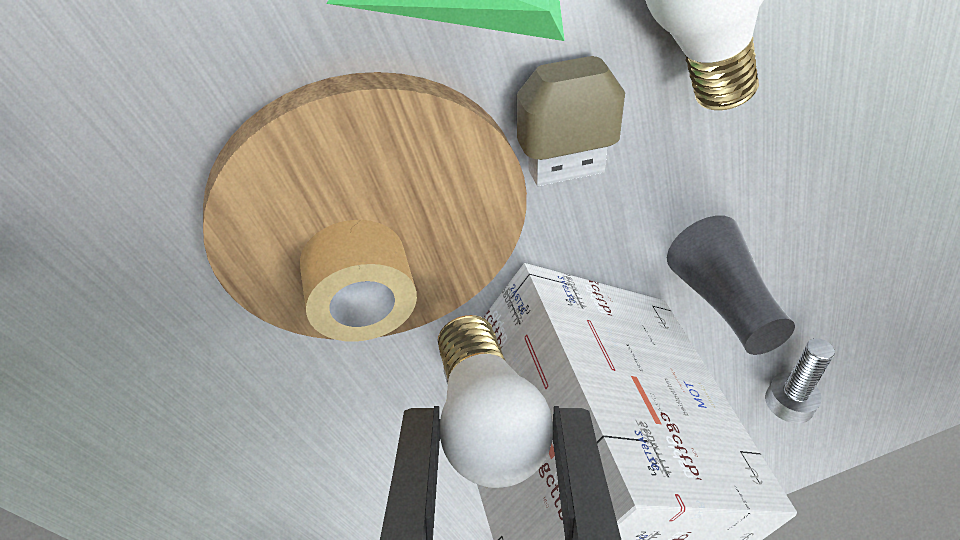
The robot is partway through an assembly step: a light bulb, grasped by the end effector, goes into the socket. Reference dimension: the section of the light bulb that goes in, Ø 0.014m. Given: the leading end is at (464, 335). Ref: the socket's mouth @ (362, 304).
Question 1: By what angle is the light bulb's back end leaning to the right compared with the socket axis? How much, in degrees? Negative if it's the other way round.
0

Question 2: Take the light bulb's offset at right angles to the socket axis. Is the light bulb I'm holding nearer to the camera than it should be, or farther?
It's farther than it should be.

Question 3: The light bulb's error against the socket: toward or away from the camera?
Away

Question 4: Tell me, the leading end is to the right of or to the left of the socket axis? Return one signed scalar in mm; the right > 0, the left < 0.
21

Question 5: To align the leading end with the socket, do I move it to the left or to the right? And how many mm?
Left, 21 mm

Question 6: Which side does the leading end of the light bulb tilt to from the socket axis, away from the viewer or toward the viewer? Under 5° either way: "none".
Away

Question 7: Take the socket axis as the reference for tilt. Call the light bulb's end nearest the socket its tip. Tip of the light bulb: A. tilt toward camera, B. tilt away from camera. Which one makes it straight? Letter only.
A
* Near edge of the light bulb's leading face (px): (460, 315)
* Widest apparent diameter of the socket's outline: 66 px
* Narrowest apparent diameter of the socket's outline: 44 px
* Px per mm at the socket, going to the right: 4.5
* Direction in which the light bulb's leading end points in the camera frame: [-0.24, -0.59, 0.77]
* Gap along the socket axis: 4 mm
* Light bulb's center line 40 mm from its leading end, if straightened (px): (514, 484)
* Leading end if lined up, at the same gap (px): (365, 319)
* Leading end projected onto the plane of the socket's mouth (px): (460, 322)
